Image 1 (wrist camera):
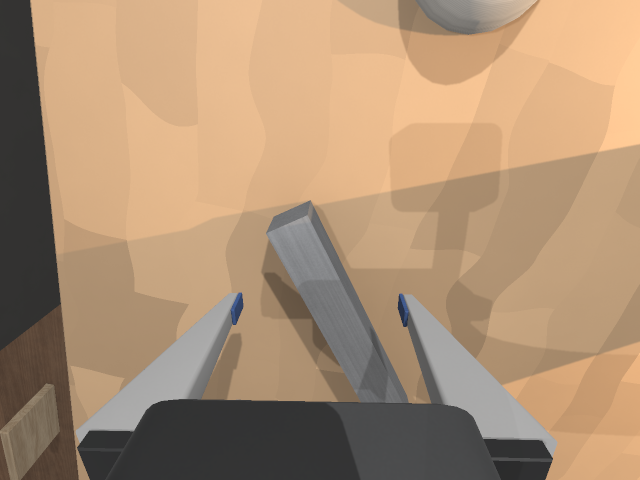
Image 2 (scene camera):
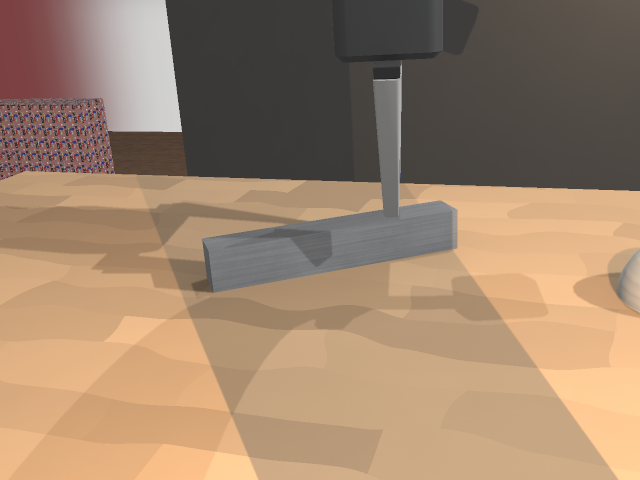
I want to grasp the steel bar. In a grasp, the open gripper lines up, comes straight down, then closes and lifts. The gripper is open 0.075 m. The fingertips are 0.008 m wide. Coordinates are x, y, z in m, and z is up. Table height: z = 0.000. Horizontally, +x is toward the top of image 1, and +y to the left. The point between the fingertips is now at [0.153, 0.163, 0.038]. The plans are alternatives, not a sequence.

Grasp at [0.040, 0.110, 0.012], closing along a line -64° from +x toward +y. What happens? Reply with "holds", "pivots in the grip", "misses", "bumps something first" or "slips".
misses

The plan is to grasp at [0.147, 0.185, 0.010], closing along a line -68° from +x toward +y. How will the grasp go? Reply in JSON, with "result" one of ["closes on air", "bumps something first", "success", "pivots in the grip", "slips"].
{"result": "pivots in the grip"}

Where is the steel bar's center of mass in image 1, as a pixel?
[348, 328]

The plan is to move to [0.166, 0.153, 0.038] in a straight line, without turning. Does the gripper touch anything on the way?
No.

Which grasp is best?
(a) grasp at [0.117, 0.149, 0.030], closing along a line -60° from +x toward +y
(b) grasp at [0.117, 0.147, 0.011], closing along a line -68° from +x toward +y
(b)

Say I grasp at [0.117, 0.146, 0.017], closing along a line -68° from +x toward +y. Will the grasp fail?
No.

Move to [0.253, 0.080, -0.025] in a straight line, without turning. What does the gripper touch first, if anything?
The steel bar

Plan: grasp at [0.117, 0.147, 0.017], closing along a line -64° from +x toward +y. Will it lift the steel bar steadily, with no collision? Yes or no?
Yes

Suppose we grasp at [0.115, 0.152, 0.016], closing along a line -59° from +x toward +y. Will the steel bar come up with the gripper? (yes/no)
yes

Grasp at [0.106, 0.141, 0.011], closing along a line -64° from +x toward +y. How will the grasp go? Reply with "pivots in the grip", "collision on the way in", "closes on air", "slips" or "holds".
holds

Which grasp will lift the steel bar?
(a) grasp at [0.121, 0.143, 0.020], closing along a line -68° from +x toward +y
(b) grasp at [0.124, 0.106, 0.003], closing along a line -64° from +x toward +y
(a)
